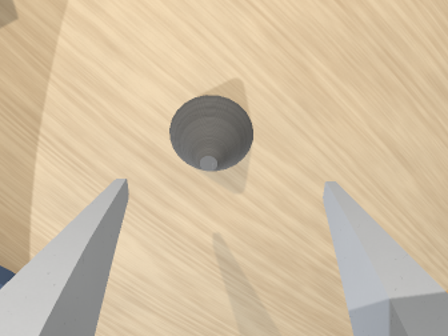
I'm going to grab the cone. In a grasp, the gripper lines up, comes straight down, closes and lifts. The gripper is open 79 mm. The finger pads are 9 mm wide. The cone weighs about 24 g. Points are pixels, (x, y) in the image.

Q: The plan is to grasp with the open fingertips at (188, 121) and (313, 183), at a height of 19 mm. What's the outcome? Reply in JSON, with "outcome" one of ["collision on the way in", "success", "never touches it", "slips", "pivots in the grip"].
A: {"outcome": "slips"}
